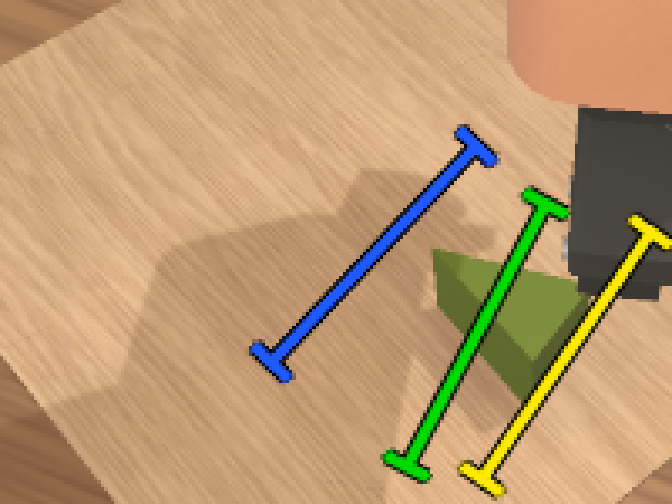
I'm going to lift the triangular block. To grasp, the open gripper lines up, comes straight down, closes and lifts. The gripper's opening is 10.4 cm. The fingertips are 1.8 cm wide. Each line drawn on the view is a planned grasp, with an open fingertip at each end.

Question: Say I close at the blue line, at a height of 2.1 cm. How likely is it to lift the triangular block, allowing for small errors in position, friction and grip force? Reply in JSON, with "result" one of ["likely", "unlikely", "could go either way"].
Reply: {"result": "unlikely"}
